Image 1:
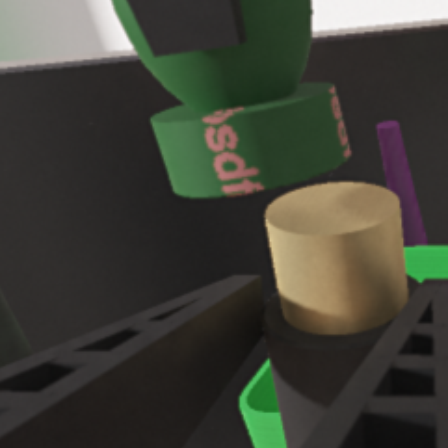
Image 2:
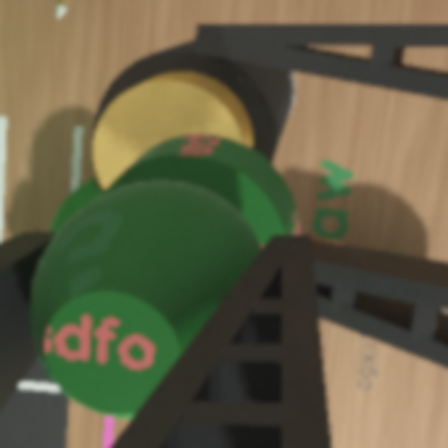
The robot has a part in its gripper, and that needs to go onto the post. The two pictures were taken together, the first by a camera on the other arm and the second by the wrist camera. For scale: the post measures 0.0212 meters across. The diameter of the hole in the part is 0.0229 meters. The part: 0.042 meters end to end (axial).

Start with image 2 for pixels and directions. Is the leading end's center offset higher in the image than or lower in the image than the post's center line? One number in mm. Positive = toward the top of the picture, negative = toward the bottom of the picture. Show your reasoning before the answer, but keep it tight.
Leading end at (207, 222), post at (169, 154)
Gap along the axis ≈ 8.9 mm
Pushed straight on, it lands at (214, 210)
Its miss has a component of 57.1 px toward the bottom of the picture
Scale that way ≈ 6.82 px/mm
Offset = 57.1 / 6.82 = 8.4 mm
So: -8.4
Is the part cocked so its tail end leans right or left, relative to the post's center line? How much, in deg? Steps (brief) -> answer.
Leading end at (207, 222)
30 mm back along its center line: (146, 307)
If it were straight, that would be at (179, 275)
The difference has a component of 35.3 px left
At about 9.07 px/mm, that's 35.3 / 9.07 = 3.9 mm
Its tail end leans asin(3.9 / 30) = 7° that way, so its leading end points right
So: 7° left
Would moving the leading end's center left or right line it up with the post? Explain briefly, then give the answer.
Leading end at (207, 222), post at (169, 154)
Gap along the axis ≈ 8.9 mm
Pushed straight on, it lands at (214, 210)
Its miss has a component of 41.7 px right
Scale that way ≈ 7.05 px/mm
Offset = 41.7 / 7.05 = 5.9 mm
So: left
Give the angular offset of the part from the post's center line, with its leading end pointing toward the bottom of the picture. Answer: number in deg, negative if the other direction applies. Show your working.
Leading end at (207, 222)
30 mm back along its center line: (146, 307)
If it were straight, that would be at (179, 275)
The difference has a component of 31.9 px toward the bottom of the picture
At about 8.56 px/mm, that's 31.9 / 8.56 = 3.7 mm
Its tail end leans asin(3.7 / 30) = 7° that way, so its leading end points toward the top of the picture
So: -7
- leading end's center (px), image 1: (265, 171)
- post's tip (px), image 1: (333, 207)
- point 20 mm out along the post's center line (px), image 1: (317, 86)
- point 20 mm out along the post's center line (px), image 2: (147, 176)
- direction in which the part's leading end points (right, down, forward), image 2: [0.01, -0.33, 0.94]
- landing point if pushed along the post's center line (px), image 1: (274, 225)
